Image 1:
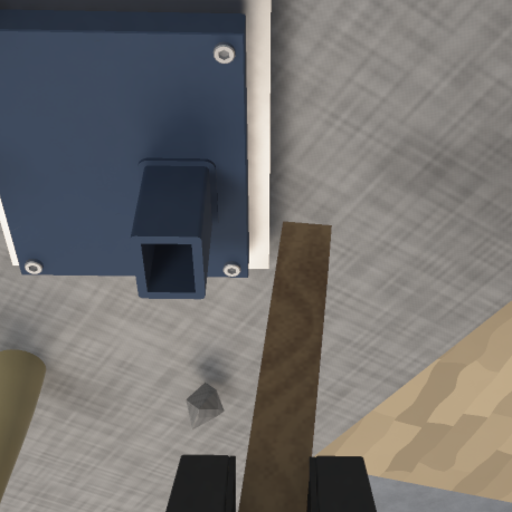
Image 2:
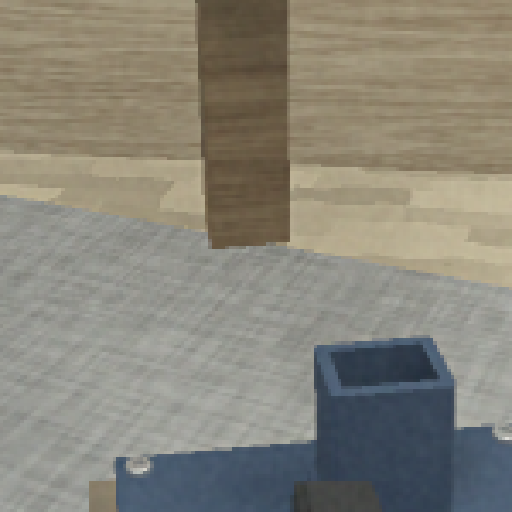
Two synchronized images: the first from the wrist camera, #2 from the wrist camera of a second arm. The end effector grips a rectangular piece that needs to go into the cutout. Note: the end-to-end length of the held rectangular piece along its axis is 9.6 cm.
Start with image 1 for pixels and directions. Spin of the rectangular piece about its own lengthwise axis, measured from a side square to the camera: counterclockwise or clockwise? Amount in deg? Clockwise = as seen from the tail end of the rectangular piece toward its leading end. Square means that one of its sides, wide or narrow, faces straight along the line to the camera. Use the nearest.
3 deg counterclockwise
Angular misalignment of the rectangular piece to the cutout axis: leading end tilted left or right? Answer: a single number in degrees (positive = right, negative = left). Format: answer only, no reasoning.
6
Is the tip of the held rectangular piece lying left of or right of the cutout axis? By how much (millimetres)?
36.9 mm right
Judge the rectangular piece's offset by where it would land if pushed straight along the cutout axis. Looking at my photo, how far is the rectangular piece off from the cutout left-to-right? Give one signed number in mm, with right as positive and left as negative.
+36.9 mm
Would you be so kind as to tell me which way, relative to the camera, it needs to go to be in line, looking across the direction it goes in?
Away from the camera
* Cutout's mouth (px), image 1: (168, 268)
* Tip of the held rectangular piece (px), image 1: (306, 249)
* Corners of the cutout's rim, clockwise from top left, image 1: (140, 243), (191, 244), (195, 292), (147, 292)
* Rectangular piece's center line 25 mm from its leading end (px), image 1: (297, 322)
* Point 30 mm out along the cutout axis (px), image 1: (157, 350)
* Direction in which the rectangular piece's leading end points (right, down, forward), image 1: [0.10, -0.67, 0.73]
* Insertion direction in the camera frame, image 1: [0.00, -0.68, 0.74]
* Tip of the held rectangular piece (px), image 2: (246, 232)
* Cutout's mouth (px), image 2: (382, 365)
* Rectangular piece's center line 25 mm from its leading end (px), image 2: (244, 137)
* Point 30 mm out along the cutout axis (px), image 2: (383, 236)
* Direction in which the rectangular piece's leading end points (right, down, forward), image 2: [0.06, 0.89, 0.46]
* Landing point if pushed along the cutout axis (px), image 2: (248, 286)
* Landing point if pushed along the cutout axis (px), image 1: (305, 211)
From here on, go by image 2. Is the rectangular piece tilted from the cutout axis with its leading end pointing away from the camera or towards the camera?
Away
